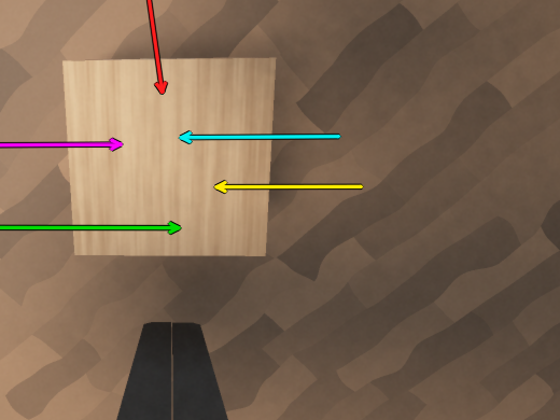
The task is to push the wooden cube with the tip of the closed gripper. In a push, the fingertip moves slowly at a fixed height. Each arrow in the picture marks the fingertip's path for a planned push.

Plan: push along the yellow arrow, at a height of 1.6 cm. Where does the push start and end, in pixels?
From (361, 186) to (216, 186)

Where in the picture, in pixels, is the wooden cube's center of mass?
(169, 143)

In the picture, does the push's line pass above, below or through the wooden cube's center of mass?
Below it

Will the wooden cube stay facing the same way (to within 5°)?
No.
